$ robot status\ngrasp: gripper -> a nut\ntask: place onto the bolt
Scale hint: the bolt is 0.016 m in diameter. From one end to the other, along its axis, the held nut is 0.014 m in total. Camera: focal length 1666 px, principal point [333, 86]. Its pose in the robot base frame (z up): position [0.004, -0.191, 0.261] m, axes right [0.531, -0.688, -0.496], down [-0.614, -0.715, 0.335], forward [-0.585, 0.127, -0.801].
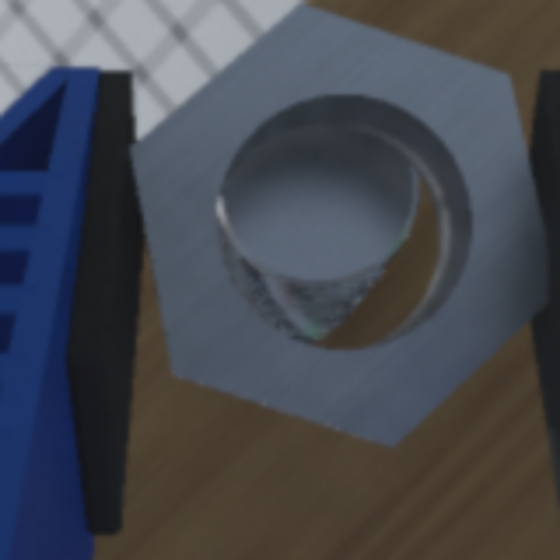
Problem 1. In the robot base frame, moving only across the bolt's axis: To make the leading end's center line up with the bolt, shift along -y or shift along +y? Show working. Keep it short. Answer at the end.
Move right ≈ -0.5 mm, along [0.47, -0.69, -0.55]
Move toward the bottom of the picture ≈ -4.3 mm, along [-0.45, -0.72, 0.53]
y: -0.5 × -0.69 + -4.3 × -0.72 = 3.4 mm
So: +y
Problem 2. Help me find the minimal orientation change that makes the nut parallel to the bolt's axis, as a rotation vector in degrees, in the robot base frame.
[-3, 3, 3]
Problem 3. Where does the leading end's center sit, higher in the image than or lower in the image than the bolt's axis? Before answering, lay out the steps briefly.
Leading end at [325, 238], bolt at [317, 183]
Gap along the axis ≈ 1.3 mm
Pushed straight on, it lands at [324, 241]
Its miss has a component of 57.0 px toward the bottom of the picture
Scale that way ≈ 13.28 px/mm
Offset = 57.0 / 13.28 = 4.3 mm
So: lower
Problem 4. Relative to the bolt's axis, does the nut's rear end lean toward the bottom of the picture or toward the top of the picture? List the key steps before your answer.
Leading end at [325, 238]
10 mm back along its center line: [339, 225]
If it were straight, that would be at [337, 213]
The difference has a component of 11.8 px toward the bottom of the picture
At about 14.66 px/mm, that's 11.8 / 14.66 = 0.8 mm
Its rear end leans asin(0.8 / 10) = 5° that way, so its leading end points toward the top of the picture
So: down
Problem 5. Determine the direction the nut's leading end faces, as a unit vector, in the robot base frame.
[-0.73, 0.07, -0.68]
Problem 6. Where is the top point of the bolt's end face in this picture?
[317, 90]
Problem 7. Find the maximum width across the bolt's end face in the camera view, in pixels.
194 px
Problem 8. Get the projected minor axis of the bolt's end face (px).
188 px
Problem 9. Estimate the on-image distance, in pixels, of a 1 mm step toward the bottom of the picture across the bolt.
13.2
